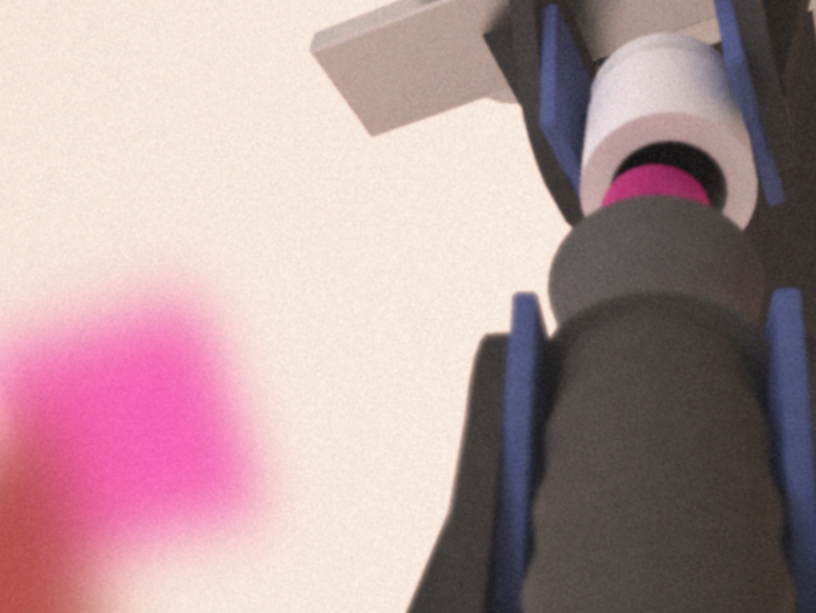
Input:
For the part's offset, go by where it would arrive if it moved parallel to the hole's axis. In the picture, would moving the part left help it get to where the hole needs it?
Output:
No

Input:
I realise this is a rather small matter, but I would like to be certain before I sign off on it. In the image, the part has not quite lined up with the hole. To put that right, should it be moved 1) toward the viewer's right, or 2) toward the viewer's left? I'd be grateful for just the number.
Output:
1

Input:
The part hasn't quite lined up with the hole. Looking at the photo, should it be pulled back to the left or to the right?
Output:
It should be pulled back to the right.

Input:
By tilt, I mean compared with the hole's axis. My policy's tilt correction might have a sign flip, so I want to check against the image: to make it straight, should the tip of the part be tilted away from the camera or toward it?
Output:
The tip should be tilted toward the camera.

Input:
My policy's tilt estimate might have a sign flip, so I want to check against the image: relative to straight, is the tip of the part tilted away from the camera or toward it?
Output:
The tip is tilted away from the camera.

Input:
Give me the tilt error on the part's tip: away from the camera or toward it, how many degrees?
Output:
Away from the camera, 4°
